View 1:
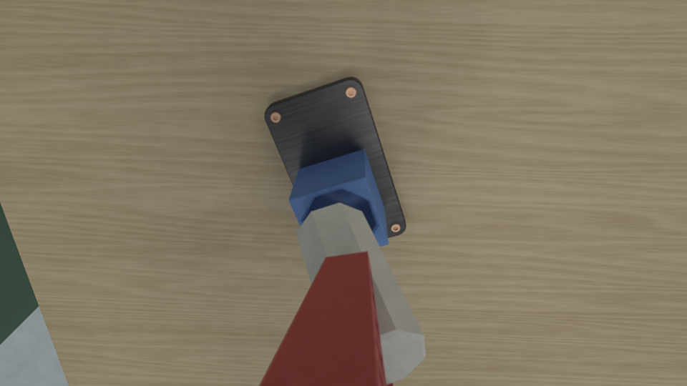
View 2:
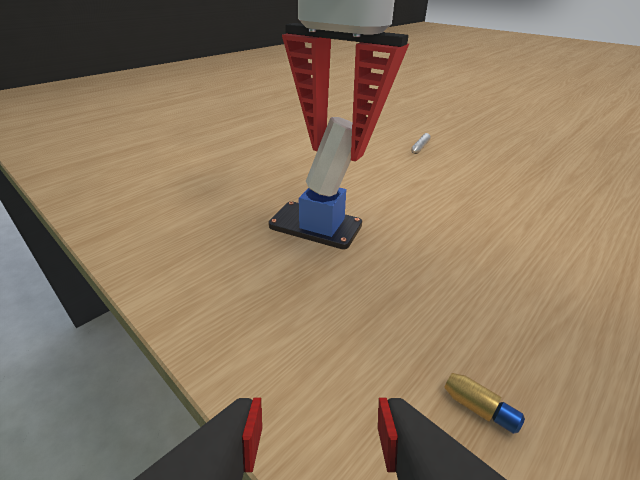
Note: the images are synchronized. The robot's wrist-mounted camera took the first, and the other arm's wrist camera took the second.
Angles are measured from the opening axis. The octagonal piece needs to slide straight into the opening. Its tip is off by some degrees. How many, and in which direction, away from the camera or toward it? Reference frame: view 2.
6 degrees, toward the camera.

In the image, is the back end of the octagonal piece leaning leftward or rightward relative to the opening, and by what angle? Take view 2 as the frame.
Rightward, 20°

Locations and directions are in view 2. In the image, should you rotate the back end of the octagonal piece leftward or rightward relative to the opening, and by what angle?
Leftward, 20°

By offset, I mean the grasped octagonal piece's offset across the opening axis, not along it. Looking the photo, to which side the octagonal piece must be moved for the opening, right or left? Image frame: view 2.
Right

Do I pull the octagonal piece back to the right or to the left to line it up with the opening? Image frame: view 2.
right

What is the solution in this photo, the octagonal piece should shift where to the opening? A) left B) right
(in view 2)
B

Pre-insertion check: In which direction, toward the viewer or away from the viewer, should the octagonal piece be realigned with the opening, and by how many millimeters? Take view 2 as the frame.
Away from the viewer, 2.3 mm
